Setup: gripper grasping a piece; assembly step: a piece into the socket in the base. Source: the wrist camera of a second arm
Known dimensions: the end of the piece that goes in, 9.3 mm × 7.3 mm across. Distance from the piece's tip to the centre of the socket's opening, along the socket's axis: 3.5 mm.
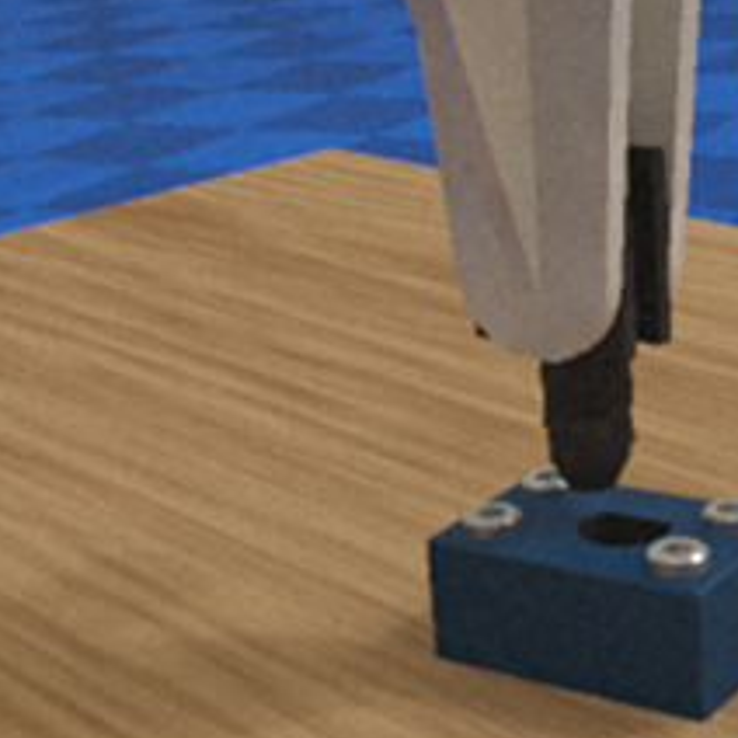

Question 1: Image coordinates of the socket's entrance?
(624, 527)

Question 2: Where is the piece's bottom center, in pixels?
(591, 483)

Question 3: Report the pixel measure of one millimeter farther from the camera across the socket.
3.5

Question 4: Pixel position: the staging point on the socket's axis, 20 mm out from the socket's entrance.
(615, 357)

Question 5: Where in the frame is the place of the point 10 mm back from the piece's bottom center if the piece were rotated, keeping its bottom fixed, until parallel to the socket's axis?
(586, 399)

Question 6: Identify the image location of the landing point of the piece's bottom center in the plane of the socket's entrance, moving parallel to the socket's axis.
(592, 511)

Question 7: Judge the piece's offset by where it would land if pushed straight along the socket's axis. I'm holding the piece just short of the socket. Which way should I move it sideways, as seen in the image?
Right.

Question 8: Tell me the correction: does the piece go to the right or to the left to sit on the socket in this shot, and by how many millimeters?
To the right, 3.4 millimeters

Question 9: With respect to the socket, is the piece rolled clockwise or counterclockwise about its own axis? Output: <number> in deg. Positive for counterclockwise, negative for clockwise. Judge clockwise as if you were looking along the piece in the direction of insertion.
-6

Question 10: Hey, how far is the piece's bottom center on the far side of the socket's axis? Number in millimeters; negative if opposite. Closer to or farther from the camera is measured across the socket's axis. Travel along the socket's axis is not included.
5.2

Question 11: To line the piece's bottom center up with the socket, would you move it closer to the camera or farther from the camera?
Closer
